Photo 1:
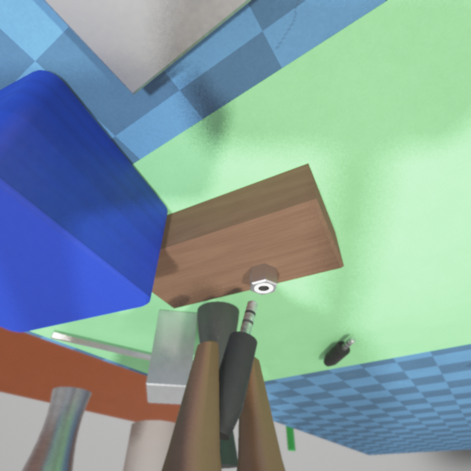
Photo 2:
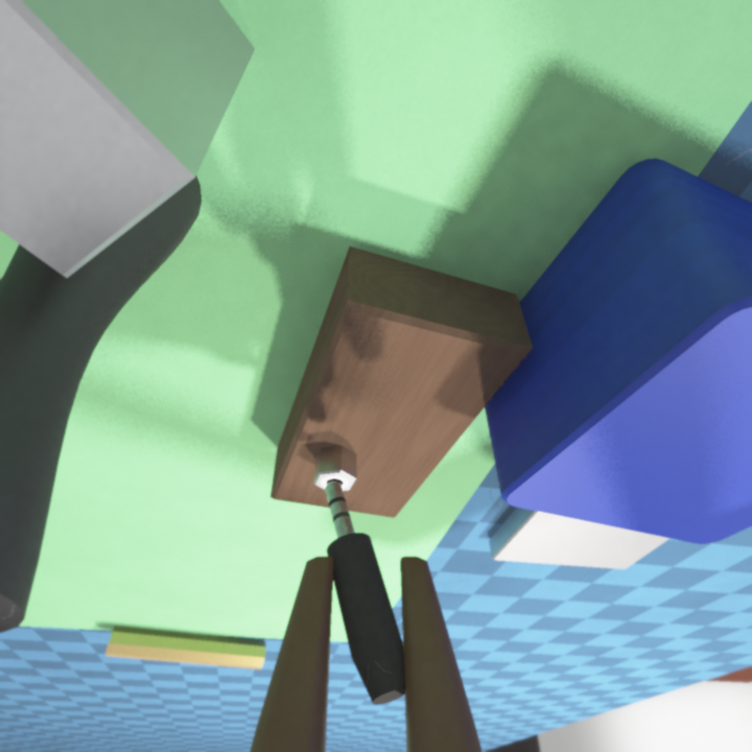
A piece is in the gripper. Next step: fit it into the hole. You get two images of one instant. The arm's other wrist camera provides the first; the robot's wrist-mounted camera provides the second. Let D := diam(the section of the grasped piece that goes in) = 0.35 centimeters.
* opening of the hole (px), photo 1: (263, 288)
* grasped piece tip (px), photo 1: (252, 302)
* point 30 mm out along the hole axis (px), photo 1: (269, 385)
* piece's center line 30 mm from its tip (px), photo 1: (229, 393)
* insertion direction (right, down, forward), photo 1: [0.01, -0.77, 0.64]
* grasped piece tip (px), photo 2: (332, 485)
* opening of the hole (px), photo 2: (334, 482)
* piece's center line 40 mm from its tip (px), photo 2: (389, 696)
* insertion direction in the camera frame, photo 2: [-0.01, -0.75, 0.66]
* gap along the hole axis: 3.4 mm
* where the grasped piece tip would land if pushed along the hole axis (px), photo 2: (333, 470)
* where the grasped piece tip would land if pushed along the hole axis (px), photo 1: (252, 293)
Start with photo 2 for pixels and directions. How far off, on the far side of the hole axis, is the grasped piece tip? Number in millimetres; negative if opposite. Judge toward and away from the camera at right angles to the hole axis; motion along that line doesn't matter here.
-5.0
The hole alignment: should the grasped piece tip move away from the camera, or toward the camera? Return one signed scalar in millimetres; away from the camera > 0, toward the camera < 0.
5.0
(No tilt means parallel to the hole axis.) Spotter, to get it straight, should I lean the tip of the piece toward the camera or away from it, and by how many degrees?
Toward the camera, 5.6°
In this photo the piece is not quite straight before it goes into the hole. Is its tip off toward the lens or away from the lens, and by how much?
Away from the lens, 5.6°
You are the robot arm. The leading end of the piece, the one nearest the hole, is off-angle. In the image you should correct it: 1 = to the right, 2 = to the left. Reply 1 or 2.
1
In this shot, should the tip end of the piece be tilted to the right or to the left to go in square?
It should be tilted to the right.
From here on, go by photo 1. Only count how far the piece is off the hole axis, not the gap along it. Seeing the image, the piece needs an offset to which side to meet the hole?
The right
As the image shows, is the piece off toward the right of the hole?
No
